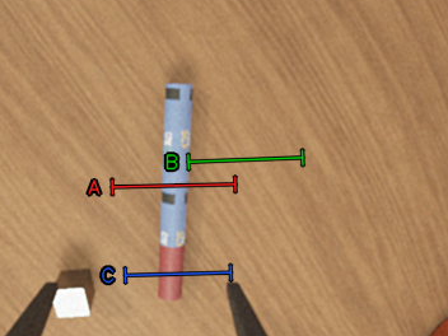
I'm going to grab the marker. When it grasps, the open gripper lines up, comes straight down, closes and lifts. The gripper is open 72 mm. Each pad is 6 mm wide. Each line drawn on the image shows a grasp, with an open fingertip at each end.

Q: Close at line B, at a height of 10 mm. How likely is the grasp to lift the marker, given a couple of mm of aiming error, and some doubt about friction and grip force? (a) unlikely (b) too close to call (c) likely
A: a
